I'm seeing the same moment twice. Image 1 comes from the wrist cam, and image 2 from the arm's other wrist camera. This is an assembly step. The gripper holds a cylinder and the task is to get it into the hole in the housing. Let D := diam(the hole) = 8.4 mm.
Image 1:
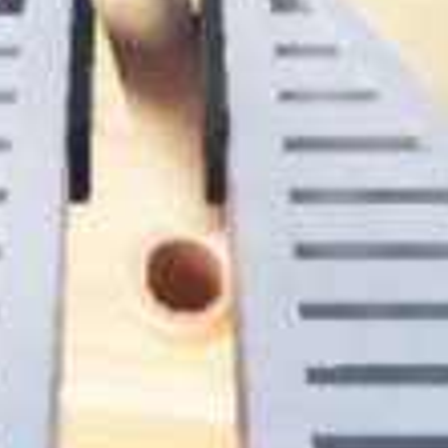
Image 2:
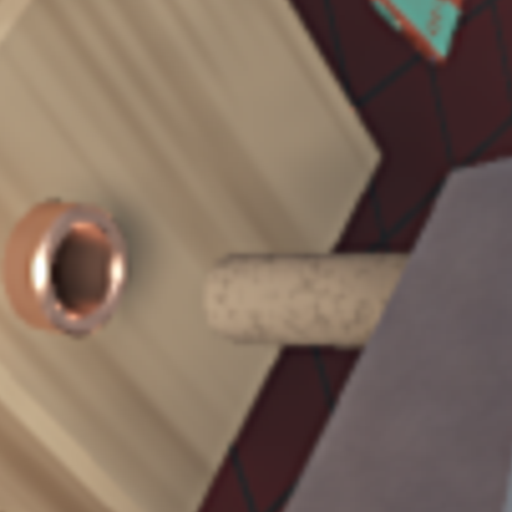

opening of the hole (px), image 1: (185, 274)
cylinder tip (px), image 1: (198, 201)
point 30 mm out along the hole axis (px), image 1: (191, 140)
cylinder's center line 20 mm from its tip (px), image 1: (170, 96)
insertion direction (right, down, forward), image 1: [0.00, 0.55, 0.83]
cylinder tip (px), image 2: (235, 297)
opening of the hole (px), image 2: (86, 271)
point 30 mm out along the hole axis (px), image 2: (350, 308)
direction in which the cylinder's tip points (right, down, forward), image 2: [-0.83, 0.10, 0.55]
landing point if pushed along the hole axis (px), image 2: (91, 276)
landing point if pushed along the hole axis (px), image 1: (194, 274)
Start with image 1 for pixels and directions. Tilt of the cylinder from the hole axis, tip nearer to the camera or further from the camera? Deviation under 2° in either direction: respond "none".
none
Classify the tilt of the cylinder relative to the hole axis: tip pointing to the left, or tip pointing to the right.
right
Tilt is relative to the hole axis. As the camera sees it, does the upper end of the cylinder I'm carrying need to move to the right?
Yes
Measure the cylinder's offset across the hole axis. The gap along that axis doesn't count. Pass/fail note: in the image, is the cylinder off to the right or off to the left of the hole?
Off to the right
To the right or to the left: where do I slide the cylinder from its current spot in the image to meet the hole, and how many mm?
To the left, 0.9 mm
